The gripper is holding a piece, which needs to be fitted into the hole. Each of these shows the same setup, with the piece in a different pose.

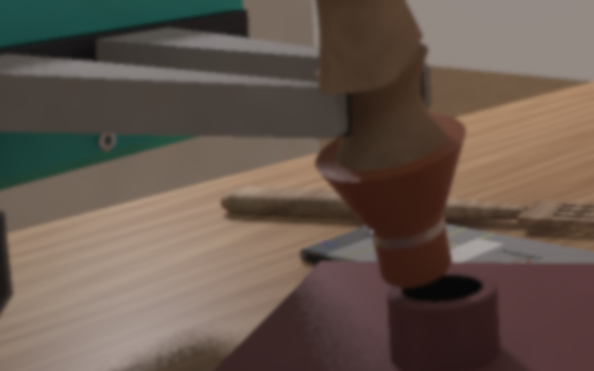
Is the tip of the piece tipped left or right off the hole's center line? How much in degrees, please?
Right, 9°
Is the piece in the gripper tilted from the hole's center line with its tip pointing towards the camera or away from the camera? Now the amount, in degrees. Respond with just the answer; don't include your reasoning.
Away, 10°

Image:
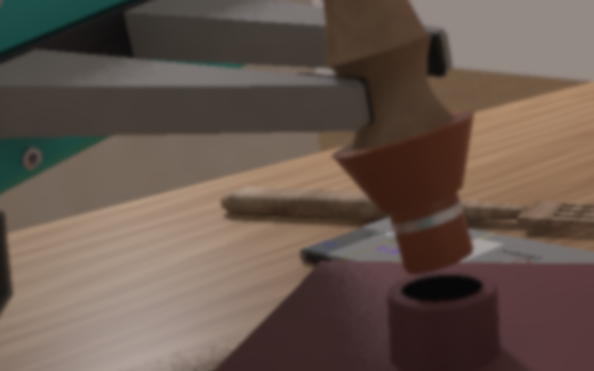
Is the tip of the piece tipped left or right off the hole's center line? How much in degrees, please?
Right, 13°
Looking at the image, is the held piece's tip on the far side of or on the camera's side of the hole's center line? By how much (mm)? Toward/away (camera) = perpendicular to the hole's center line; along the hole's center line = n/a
Far side, 1.6 mm
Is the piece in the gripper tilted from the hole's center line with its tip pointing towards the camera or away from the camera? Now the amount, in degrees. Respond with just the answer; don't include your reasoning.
Towards, 5°

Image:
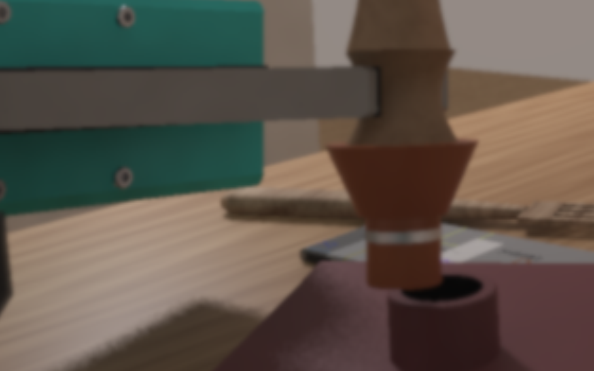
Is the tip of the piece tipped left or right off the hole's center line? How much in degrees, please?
Left, 2°
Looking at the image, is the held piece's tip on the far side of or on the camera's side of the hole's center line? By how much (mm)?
Camera's side, 8.9 mm
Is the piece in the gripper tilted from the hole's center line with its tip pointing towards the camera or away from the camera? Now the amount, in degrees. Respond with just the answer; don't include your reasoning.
Towards, 9°

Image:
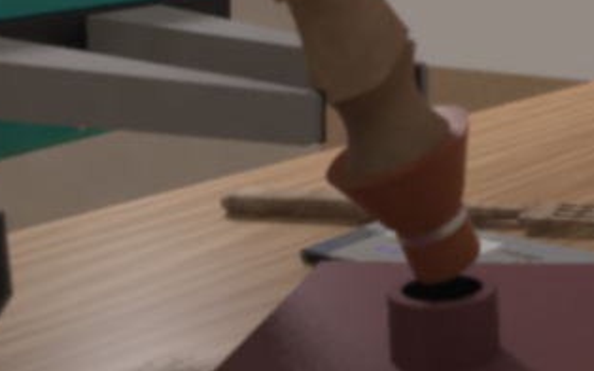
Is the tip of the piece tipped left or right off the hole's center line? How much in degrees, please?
Right, 19°
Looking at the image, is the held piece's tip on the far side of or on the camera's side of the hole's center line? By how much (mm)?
Camera's side, 1.1 mm
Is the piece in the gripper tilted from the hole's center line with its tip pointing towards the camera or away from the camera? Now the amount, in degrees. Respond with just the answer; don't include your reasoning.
Away, 10°

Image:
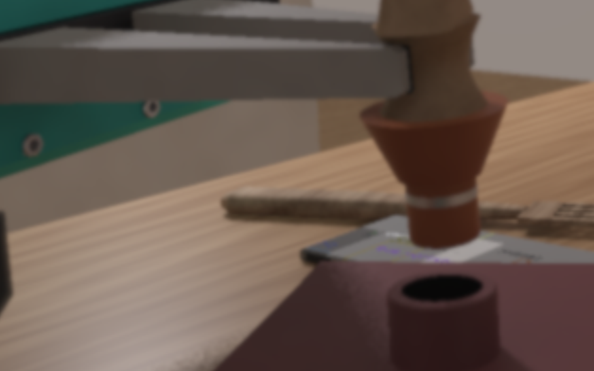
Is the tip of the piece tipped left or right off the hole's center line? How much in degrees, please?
Right, 2°
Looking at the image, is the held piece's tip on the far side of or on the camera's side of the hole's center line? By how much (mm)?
Far side, 2.7 mm
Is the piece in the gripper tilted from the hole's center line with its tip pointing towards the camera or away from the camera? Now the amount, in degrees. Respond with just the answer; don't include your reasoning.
Away, 3°

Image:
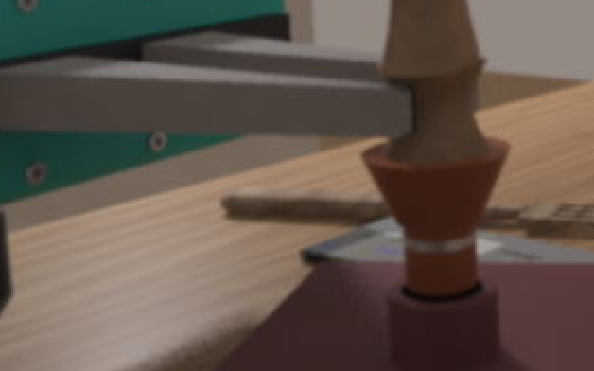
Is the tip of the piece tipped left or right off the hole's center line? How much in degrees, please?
0°
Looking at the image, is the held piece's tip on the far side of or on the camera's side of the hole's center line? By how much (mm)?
0.0 mm
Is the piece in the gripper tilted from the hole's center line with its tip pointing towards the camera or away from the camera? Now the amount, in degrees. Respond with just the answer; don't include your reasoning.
0°

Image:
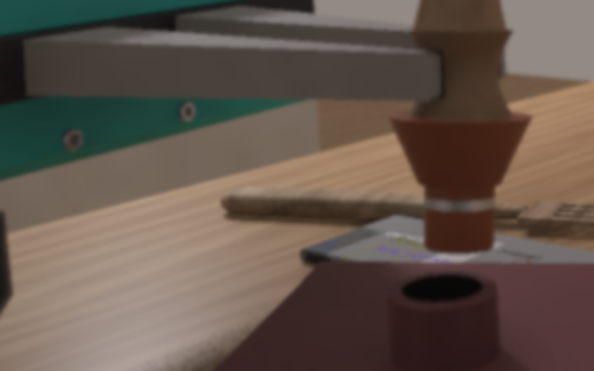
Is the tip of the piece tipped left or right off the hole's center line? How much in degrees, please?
Left, 3°
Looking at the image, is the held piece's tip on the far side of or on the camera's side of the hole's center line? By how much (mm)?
Far side, 5.0 mm
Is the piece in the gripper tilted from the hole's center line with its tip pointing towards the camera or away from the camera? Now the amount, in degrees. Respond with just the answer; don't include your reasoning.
Towards, 6°

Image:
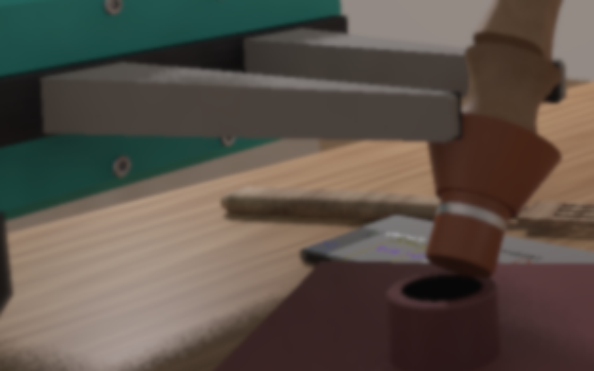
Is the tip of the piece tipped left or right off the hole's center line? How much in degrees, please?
Left, 18°
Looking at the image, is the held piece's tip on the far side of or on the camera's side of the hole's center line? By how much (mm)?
0.0 mm
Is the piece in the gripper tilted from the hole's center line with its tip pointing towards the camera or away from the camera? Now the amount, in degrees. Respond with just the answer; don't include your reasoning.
Towards, 30°
